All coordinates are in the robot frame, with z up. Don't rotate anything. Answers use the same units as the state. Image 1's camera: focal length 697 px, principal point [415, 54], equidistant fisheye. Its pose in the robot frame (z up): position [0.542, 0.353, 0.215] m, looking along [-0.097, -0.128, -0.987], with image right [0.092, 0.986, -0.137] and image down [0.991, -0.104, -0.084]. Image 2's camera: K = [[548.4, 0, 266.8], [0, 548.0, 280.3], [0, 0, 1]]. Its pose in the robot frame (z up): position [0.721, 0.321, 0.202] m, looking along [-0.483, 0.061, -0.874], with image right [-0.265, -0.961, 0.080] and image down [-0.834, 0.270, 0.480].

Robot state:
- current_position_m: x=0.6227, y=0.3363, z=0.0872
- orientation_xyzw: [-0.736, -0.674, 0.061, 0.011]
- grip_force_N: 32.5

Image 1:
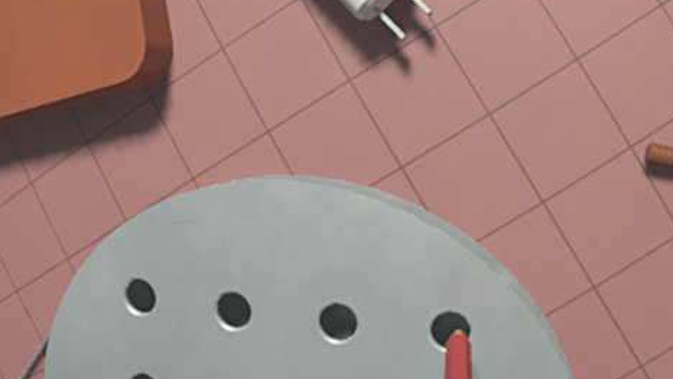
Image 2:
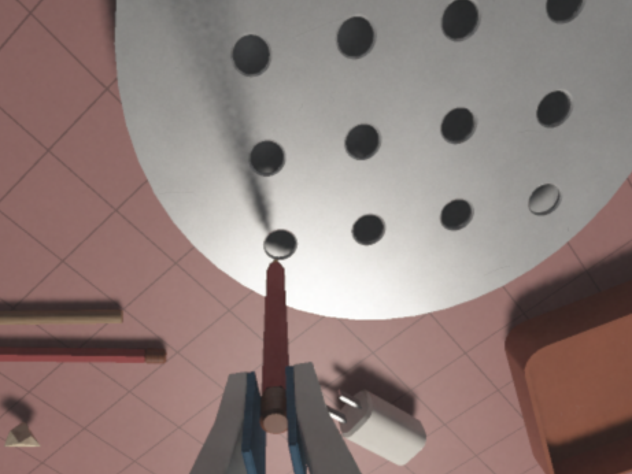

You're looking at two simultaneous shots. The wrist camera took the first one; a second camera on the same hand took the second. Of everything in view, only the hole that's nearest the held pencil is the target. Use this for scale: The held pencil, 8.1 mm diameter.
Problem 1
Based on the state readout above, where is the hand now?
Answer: x=0.6227, y=0.3363, z=0.0872

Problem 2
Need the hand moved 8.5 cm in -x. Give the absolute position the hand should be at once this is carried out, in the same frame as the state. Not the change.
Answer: x=0.5377, y=0.3363, z=0.0872

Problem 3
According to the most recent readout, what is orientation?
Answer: [-0.736, -0.674, 0.061, 0.011]
